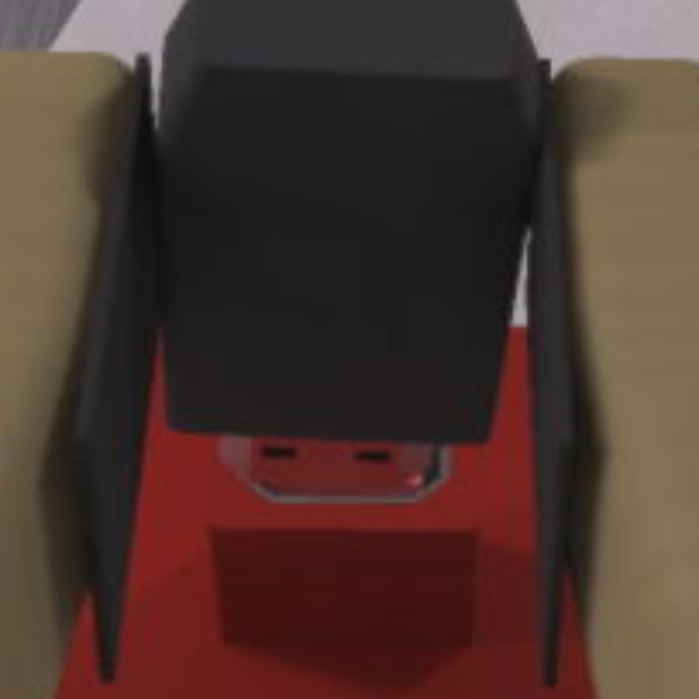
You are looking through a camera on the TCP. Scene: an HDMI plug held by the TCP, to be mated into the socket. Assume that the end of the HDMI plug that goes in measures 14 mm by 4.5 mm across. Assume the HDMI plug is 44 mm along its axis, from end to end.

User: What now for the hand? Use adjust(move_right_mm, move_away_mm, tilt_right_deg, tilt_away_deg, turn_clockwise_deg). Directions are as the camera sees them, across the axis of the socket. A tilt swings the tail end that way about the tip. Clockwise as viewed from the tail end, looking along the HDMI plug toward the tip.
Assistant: adjust(1.3, 6.1, -3, 0, 0)

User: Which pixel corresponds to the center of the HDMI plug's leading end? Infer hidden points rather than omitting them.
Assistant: (324, 459)

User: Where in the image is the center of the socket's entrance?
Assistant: (343, 468)

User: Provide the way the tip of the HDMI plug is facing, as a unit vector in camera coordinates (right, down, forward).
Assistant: [-0.07, 0.56, 0.82]

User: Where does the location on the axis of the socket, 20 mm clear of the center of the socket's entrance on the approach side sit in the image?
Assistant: (339, 308)

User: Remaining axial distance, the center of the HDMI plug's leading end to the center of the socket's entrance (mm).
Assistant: 11 mm

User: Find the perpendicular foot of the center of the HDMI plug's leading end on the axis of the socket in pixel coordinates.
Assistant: (341, 383)

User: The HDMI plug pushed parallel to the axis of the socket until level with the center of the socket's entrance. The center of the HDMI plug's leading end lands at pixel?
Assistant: (328, 543)
